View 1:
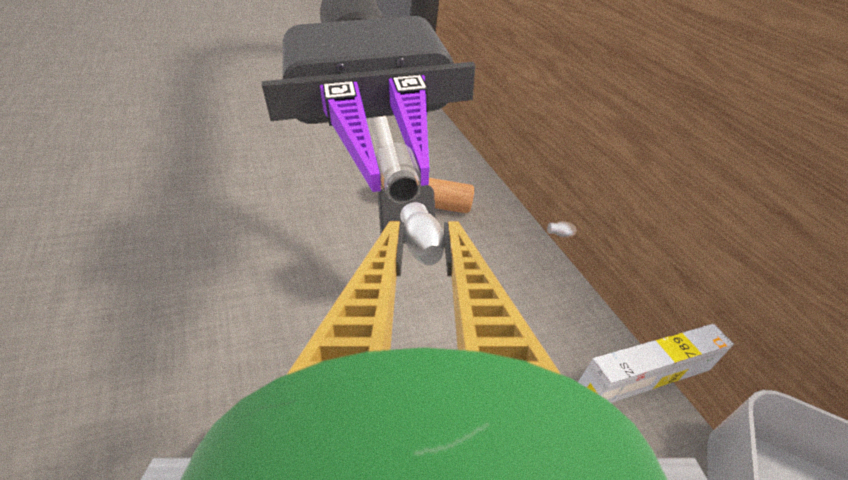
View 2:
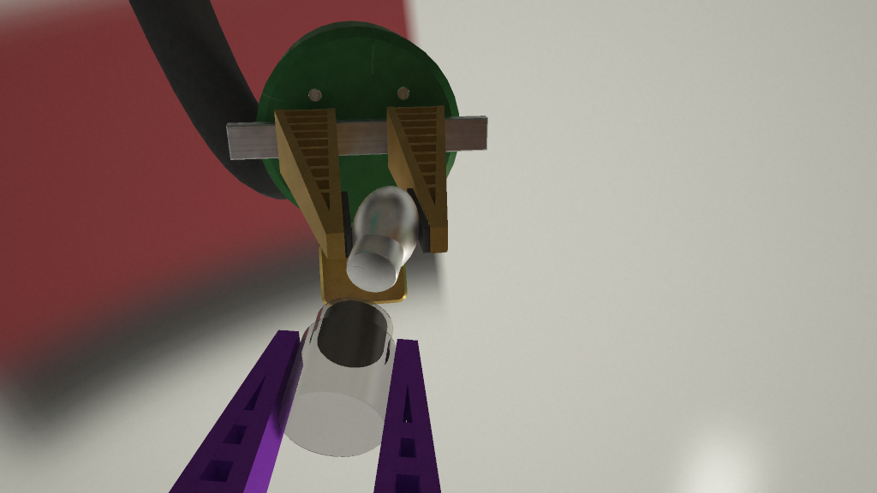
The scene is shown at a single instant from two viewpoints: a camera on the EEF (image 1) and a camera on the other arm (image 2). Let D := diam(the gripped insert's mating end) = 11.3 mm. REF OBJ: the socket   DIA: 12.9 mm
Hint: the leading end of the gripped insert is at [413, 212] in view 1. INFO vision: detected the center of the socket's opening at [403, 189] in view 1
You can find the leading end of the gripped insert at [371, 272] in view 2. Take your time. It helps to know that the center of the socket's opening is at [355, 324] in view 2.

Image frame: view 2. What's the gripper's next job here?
Swing the gripped insert's tail end 4° left, pivoting on its leading end. Shift the gripped insert 0.9 mm left and 3.4 mm farther from the camera. Then slide it straight in.
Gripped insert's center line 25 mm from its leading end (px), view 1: [430, 252]
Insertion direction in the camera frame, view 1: [-0.22, -0.67, 0.71]
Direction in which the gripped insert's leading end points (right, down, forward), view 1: [-0.28, -0.64, 0.72]
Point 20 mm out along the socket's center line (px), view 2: [369, 260]
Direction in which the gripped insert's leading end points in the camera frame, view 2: [-0.12, 0.59, -0.80]
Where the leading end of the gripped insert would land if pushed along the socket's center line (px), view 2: [362, 313]
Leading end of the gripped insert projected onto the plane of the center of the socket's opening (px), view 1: [407, 195]
